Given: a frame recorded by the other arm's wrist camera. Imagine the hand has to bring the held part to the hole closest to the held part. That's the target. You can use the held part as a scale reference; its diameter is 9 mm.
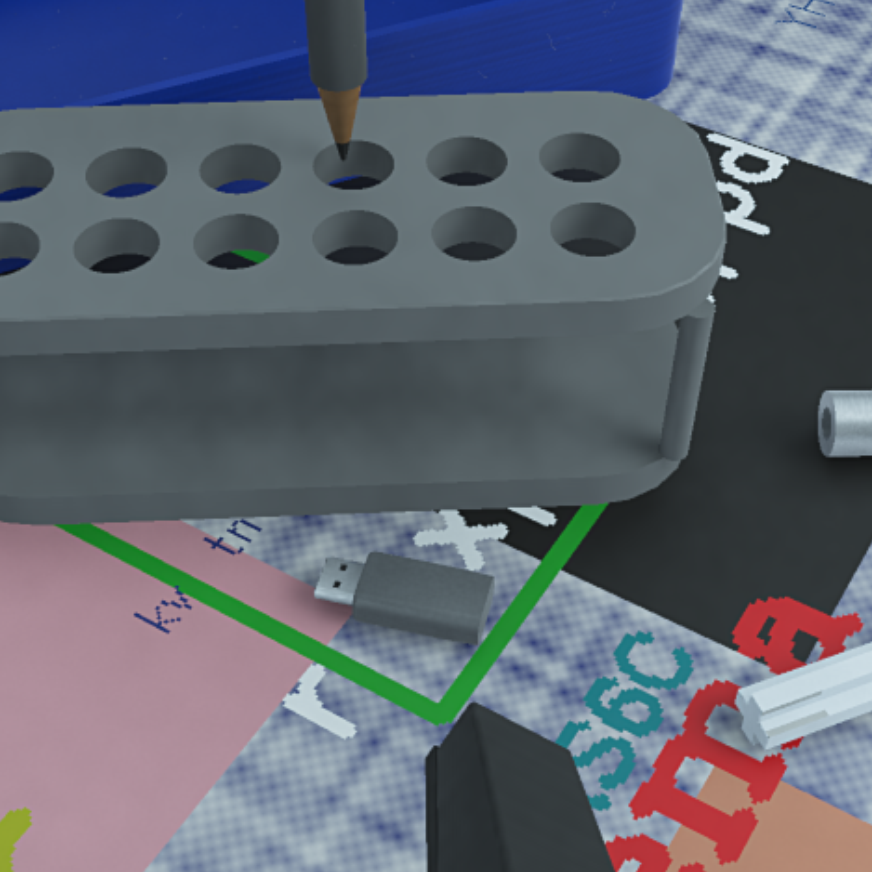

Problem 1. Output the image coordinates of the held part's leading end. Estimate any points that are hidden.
(343, 158)
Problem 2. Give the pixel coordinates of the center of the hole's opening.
(353, 164)
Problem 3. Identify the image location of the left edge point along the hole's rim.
(312, 166)
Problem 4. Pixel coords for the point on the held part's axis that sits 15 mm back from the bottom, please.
(339, 79)
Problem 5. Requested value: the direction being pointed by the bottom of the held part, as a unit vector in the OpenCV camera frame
[0.01, 0.65, 0.76]
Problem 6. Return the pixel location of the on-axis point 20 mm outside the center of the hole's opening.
(348, 57)
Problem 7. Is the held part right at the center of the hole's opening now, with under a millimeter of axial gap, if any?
yes
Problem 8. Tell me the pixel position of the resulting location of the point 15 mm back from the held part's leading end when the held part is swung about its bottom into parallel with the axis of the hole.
(339, 79)
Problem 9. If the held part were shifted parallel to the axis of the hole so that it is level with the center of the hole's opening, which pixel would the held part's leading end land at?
(343, 159)
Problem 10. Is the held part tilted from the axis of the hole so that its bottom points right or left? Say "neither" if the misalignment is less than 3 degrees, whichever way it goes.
neither
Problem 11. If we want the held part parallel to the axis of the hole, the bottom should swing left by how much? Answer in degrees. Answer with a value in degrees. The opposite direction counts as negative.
0
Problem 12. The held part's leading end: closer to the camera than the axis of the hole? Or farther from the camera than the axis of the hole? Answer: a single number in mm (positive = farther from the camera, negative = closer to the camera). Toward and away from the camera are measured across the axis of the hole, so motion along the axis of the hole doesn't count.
+1.5
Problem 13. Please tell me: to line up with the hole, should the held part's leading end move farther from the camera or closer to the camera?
closer
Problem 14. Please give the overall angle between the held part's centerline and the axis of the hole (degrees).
0
